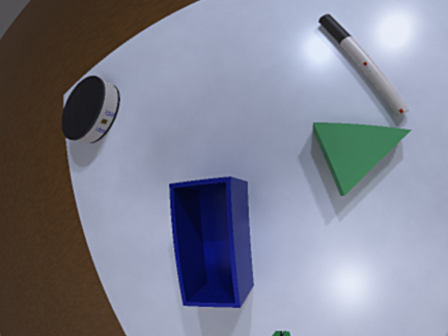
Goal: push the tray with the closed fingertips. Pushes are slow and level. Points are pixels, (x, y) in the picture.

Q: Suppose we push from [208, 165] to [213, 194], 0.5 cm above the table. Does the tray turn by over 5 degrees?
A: No.
